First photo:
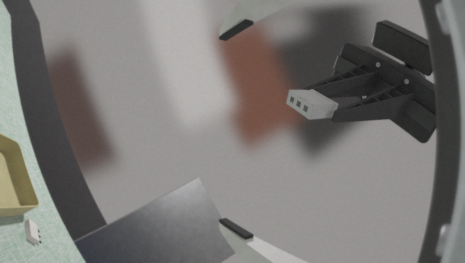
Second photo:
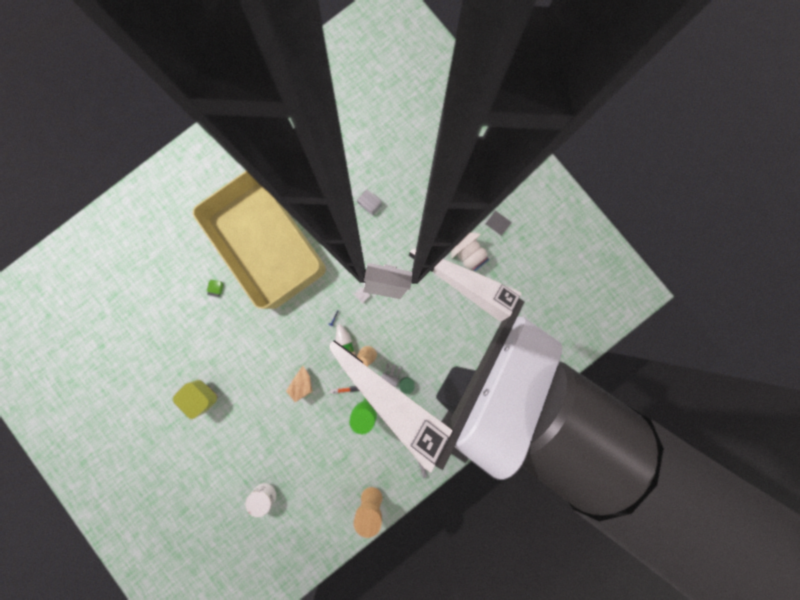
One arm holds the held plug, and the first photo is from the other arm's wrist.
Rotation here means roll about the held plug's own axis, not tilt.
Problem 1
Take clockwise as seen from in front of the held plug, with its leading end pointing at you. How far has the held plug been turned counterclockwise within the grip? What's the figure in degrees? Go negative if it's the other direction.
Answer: 7.2
